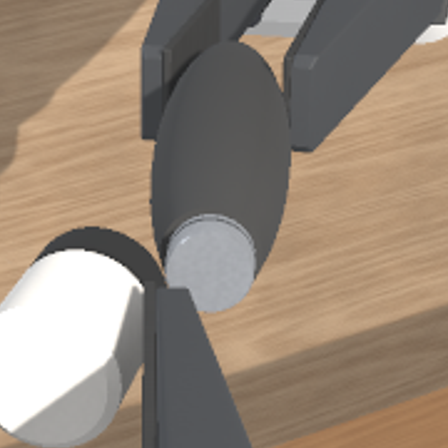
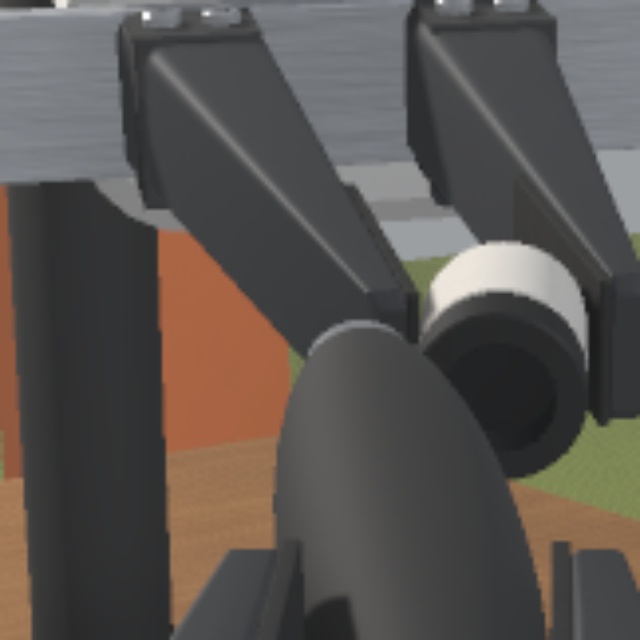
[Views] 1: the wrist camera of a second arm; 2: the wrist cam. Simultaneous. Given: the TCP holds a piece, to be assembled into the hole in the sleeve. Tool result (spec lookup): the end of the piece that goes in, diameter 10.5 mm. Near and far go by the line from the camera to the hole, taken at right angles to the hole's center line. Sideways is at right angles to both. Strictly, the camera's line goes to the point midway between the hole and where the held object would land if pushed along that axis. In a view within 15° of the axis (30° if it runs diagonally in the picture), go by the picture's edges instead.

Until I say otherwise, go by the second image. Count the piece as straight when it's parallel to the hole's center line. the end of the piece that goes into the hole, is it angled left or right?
left
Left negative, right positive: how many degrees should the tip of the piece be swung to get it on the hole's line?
8°
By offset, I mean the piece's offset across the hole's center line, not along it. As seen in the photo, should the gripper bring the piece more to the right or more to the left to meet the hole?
It should bring it more to the right.
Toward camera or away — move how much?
1.1 mm away from the camera.
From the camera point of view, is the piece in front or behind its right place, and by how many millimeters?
In front, 1.1 mm
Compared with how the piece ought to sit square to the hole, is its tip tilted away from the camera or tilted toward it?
Away from the camera
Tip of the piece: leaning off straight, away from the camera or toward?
Away
